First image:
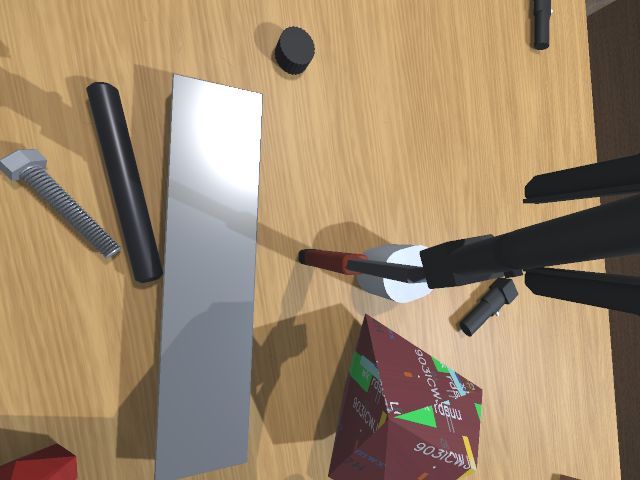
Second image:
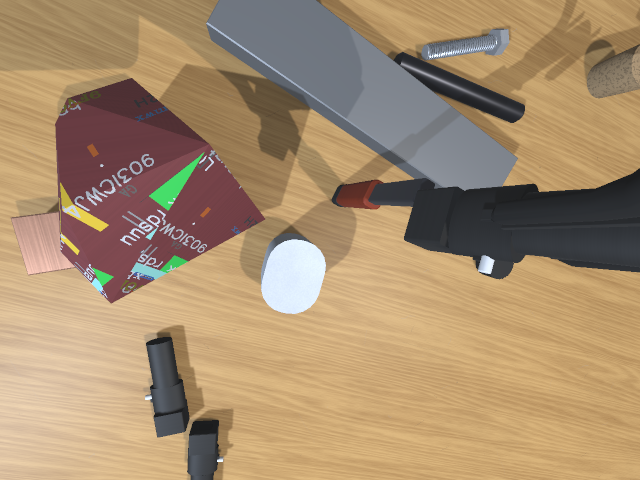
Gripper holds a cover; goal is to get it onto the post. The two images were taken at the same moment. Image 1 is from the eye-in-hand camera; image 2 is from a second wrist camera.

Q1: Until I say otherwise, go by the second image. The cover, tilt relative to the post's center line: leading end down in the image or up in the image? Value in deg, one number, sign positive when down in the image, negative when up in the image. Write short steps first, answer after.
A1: Leading end at x=423, y=220
10 mm back along its center line: x=453, y=221
If it were straight, that would be at x=444, y=223
The difference has a component of 2.3 px up in the image
At about 3.92 px/mm, that's 2.3 / 3.92 = 0.6 mm
Its tail end leans asin(0.6 / 10) = 3° that way, so its leading end points down in the image
Final answer: +3

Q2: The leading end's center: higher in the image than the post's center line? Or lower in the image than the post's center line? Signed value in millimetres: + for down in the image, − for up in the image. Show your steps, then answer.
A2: Leading end at x=423, y=220, post at x=423, y=192
Gap along the axis ≈ 2.4 mm
Pushed straight on, it lands at x=419, y=220
Its miss has a component of 27.9 px down in the image
Scale that way ≈ 3.44 px/mm
Offset = 27.9 / 3.44 = 8.1 mm
Final answer: +8.1

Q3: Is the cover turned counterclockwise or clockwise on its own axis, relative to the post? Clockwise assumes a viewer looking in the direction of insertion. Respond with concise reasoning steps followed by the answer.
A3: Across its leading end, its midline runs from x=416, y=245 to x=430, y=196
Matched to the post, that would run from x=414, y=244 to x=432, y=197
So it's rolled about 7° counterclockwise
Final answer: Counterclockwise

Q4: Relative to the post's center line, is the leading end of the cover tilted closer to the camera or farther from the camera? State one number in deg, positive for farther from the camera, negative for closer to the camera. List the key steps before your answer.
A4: If it were straight, the cover would be seen about 31° from end-on
It's seen about 46° from end-on
Its tail end leans 46 - 31 = 15° farther from the camera, so its leading end points closer to the camera
Final answer: -15

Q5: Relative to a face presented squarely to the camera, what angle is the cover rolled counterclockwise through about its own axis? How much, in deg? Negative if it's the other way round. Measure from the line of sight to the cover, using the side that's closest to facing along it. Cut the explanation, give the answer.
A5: -18

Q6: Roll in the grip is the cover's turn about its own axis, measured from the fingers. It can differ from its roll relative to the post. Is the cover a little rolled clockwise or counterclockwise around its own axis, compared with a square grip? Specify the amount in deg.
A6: Counterclockwise, 8 degrees

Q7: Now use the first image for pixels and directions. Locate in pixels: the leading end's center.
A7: x=445, y=265

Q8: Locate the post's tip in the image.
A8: x=418, y=275

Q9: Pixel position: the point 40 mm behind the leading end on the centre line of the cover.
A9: x=592, y=234

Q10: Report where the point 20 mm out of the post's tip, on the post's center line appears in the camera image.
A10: x=478, y=285

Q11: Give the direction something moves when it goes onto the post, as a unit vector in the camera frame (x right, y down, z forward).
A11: [-0.38, -0.01, 0.92]

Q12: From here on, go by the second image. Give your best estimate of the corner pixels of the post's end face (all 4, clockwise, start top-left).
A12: x=424, y=176, x=436, y=183, x=423, y=208, x=411, y=201

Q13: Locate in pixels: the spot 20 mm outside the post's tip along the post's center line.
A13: x=470, y=190

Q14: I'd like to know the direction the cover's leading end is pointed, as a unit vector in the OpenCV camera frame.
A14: [-0.46, -0.07, 0.89]

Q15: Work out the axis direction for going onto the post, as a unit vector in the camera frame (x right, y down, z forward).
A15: [-0.19, -0.13, 0.97]

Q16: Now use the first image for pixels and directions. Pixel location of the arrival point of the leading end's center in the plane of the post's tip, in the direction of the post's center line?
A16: x=439, y=265
